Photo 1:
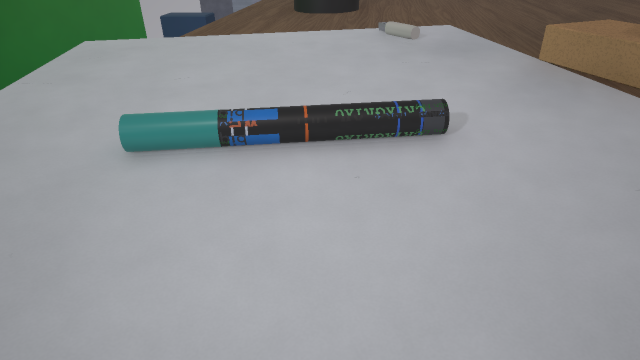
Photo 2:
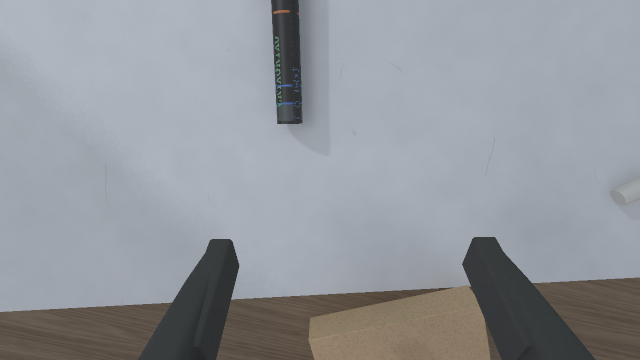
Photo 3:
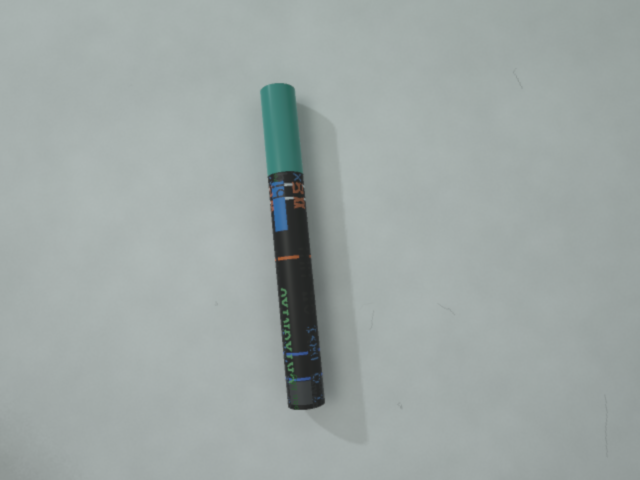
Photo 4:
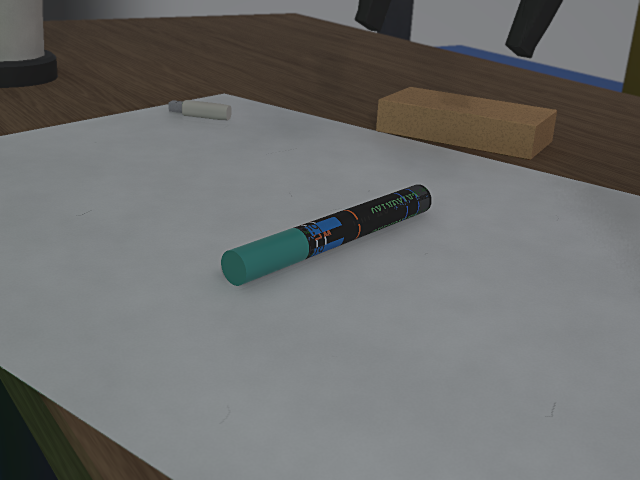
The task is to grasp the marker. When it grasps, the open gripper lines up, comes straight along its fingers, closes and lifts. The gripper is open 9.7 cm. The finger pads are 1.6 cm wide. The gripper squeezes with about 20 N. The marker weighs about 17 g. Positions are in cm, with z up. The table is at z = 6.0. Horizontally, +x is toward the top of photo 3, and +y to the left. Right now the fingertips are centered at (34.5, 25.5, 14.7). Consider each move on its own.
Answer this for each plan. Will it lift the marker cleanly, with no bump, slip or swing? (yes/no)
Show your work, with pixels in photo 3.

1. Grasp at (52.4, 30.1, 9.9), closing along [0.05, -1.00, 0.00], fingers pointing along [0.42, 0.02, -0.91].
Open fingertips: (155, 78) and (408, 66)
Their height above the table: 3.9 cm
Way in: clear.
Between the pads: nothing. They close 2.2 cm short of it.
Answer: no

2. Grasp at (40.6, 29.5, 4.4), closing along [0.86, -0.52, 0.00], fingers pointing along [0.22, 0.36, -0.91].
Open fingertips: (249, 447) and (352, 273)
Their height above the table: -1.6 cm
Way in: a finger hits the table at (394, 277).
Answer: no

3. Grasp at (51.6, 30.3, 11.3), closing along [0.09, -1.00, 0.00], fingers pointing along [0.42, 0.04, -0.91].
Open fingertips: (131, 84) and (409, 60)
Their height above the table: 5.3 cm
Way in: clear.
Between the pads: nothing. They close 3.7 cm short of it.
Answer: no
